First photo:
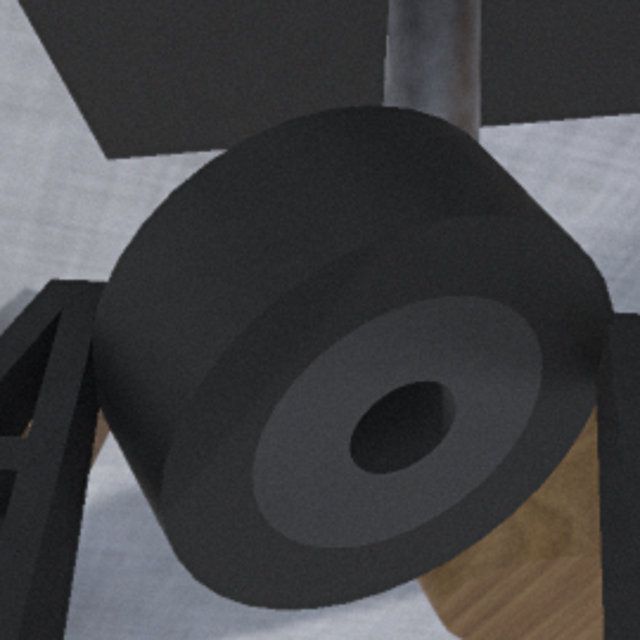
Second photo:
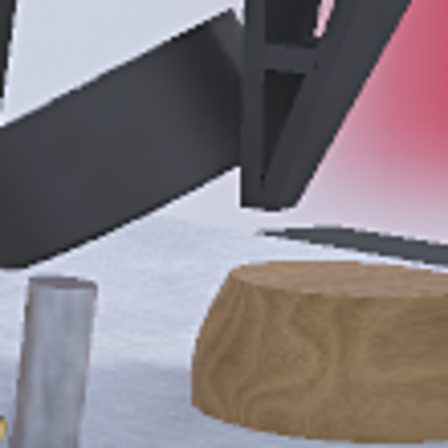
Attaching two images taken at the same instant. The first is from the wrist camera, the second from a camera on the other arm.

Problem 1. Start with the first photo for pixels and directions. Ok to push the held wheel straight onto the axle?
Not yet. Swing the held wheel's back end 29° to the left and 17° further from the camera, pivoting on its leading end. Shift the held wheel 10 mm to the right and 2 mm nearer to the camera. Then guide it straight on.
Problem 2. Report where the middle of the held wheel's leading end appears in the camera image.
(313, 304)
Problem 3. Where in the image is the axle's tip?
(429, 187)
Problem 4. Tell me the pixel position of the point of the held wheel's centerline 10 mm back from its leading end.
(362, 371)
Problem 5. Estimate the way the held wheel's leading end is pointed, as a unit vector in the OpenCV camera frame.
[-0.50, -0.59, 0.63]
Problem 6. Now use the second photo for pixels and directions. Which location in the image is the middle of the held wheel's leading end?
(144, 201)
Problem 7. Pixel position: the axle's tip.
(63, 282)
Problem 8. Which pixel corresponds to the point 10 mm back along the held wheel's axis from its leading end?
(111, 135)
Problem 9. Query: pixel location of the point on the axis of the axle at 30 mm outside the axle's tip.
(87, 65)
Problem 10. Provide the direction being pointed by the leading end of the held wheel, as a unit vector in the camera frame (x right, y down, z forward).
[0.46, 0.88, 0.08]
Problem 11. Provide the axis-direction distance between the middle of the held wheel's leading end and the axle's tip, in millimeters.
13
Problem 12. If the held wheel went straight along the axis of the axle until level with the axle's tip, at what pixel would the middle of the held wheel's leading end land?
(132, 295)
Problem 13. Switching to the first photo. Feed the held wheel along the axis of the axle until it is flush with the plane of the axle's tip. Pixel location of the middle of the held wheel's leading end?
(322, 193)
